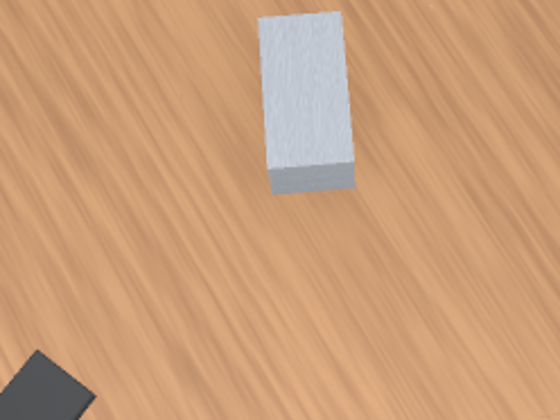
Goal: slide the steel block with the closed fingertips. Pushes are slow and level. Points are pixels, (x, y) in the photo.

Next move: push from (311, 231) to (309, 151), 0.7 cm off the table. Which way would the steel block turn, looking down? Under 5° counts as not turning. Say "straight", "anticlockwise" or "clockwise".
straight
